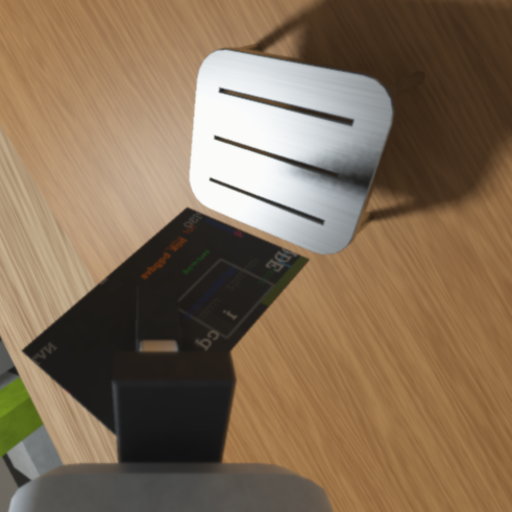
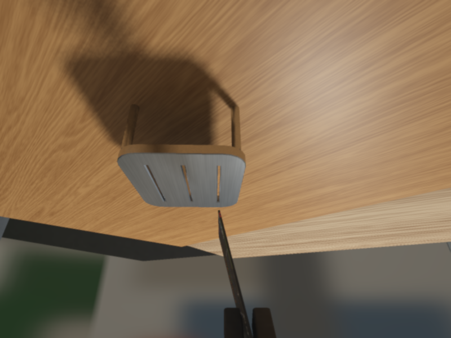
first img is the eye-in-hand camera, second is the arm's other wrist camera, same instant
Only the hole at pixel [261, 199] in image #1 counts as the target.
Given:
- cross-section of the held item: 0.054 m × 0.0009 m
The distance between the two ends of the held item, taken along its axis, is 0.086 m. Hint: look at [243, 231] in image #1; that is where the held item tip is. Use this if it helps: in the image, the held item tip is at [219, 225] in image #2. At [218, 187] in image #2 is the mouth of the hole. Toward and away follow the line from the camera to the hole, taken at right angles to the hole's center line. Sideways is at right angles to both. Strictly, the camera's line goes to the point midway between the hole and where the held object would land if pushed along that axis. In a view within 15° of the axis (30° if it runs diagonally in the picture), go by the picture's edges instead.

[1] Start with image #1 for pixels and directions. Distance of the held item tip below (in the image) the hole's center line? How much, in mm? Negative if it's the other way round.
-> 6.6

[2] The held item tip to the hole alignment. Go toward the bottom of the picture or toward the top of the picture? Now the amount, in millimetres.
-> up, 6.6 mm

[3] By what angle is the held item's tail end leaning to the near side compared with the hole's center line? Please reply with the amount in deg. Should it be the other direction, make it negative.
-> -11

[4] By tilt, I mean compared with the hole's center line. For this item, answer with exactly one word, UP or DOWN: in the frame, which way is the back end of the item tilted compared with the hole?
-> DOWN

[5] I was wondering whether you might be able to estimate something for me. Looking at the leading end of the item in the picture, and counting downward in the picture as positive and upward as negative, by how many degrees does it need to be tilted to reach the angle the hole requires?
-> +9°

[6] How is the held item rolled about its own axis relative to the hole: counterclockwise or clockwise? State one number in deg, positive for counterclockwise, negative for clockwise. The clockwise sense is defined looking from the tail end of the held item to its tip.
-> 1

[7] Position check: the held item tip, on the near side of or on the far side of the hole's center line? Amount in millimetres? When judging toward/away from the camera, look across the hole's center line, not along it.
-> near side, 5.3 mm

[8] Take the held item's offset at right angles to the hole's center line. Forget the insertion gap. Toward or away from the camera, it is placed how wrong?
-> Too much toward the camera
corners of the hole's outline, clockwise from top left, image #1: [211, 178], [320, 220], [320, 223], [211, 181]
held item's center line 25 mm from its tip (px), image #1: [201, 271]
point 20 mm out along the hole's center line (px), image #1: [234, 216]
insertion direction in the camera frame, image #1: [0.69, -0.43, 0.59]
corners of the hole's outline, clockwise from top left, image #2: [217, 167], [220, 167], [218, 201], [217, 201]
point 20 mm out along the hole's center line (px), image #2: [218, 217]
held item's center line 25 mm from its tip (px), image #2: [231, 272]
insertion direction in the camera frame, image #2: [0.00, -0.89, 0.47]
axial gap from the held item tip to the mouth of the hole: 26.9 mm
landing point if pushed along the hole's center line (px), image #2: [219, 181]
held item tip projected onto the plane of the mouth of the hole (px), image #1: [279, 206]

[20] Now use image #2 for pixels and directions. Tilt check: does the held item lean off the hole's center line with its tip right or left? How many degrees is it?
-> left, 14 degrees

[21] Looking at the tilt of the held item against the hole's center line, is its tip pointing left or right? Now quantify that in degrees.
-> left, 14 degrees
